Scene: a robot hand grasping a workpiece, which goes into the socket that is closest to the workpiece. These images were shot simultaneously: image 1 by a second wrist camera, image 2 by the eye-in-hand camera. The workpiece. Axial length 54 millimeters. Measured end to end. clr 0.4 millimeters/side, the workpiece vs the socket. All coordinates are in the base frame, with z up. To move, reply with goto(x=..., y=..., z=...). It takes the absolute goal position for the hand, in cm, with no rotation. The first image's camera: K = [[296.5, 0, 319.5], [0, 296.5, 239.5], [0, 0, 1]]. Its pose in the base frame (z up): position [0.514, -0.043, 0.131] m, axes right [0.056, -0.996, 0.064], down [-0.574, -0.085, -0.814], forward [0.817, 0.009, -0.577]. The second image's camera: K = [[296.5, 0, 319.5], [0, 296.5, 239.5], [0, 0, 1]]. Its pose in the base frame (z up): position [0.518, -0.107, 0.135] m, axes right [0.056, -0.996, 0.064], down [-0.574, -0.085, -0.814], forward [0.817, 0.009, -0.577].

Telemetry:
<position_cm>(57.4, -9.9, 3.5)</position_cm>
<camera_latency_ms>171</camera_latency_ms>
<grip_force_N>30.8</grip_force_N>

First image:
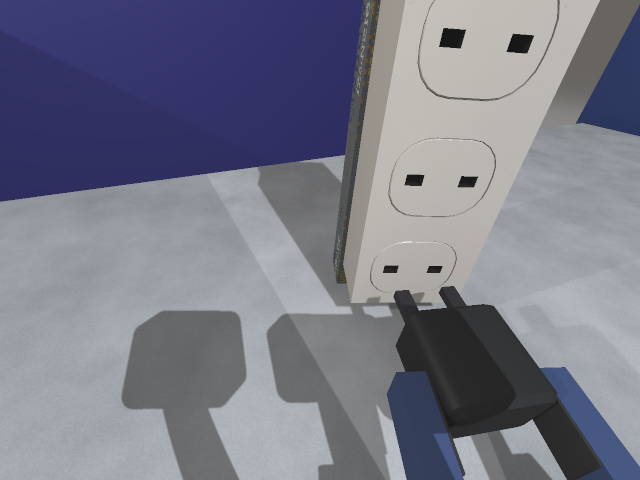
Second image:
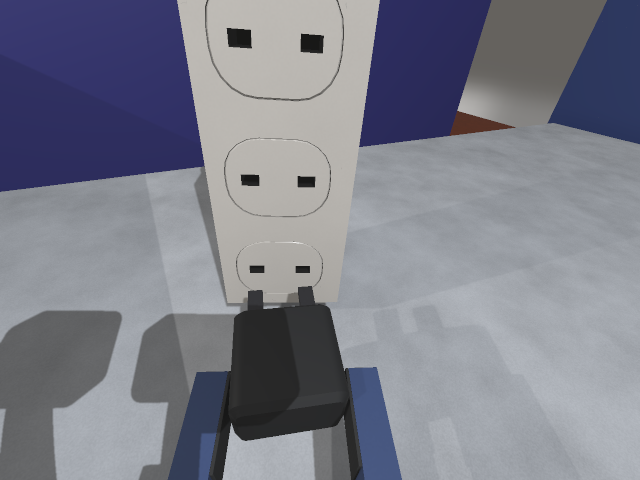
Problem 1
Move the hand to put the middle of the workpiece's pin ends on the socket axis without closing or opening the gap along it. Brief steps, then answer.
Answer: Now at (57.4, -9.9, 3.5)
Move by (0.0, 0.1, 0.1)
x: 57.4 + 0.0 = 57.4
y: -9.9 + 0.1 = -9.8
z: 3.5 + 0.1 = 3.6
=> goto(x=57.4, y=-9.8, z=3.6)
